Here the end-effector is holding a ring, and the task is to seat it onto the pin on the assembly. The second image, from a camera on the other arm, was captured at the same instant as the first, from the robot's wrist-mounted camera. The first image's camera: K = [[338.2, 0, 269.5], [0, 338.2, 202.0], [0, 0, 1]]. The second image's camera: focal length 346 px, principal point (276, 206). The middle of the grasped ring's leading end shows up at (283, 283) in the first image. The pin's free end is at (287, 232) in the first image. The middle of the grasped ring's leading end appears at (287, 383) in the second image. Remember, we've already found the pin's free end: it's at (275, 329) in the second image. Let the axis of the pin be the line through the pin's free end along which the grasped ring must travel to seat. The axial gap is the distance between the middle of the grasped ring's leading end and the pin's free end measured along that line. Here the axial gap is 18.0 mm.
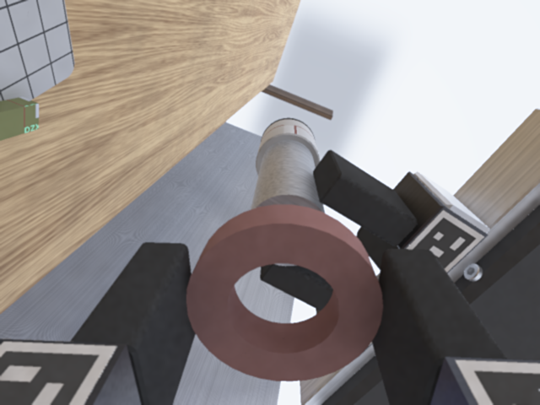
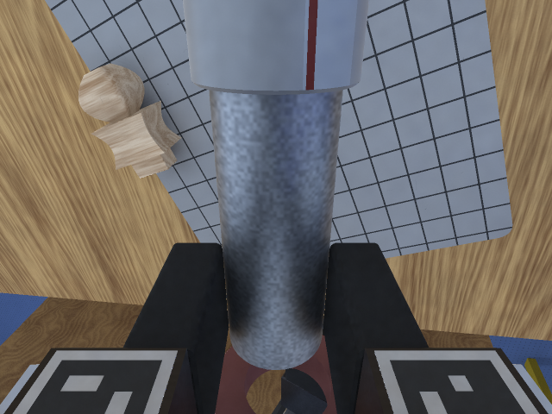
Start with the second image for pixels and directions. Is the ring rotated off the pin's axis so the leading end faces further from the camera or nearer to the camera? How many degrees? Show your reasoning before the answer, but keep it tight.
Leading end at (287, 383)
10 mm back along its center line: (286, 406)
If it were straight, that would be at (287, 406)
The difference has a component of 0.9 px further from the camera
At about 3.52 px/mm, that's 0.9 / 3.52 = 0.3 mm
Its back end leans asin(0.3 / 10) = 2° that way, so its leading end points nearer to the camera
=> nearer, 2°
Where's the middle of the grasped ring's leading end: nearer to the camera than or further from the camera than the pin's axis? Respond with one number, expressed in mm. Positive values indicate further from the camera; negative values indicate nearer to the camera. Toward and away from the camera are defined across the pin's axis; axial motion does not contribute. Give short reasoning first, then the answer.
The second image: leading end at (287, 383), pin at (275, 329)
The first image: leading end at (283, 283), pin at (287, 232)
Let g be the gap along the axis, d the offset away from the second image's camera, and s the offset to the right in the second image
s ≈ 3.1 mm
In the second image it looks 13.2 mm out along the axis: 0.68 g - 0.73 d + 0.02 s = 13.2
In the first image it looks -0.7 mm across the axis (right is positive): -0.86 d - 0.52 s = -0.7
Solving: g = 18.2 mm, d = -1.1 mm
=> -1.1
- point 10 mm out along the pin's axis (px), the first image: (287, 252)
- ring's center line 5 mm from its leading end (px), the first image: (283, 298)
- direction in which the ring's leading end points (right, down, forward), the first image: [0.06, -0.38, 0.92]
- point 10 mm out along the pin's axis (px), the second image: (275, 358)
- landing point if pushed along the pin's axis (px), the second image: (288, 333)
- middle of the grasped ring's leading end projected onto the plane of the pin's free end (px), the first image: (284, 242)
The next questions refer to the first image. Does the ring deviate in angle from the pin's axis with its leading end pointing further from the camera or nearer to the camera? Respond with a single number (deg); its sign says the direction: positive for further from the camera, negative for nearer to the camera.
2
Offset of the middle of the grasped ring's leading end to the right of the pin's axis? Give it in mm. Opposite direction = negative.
-0.7
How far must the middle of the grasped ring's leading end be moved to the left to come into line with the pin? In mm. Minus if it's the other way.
-0.7
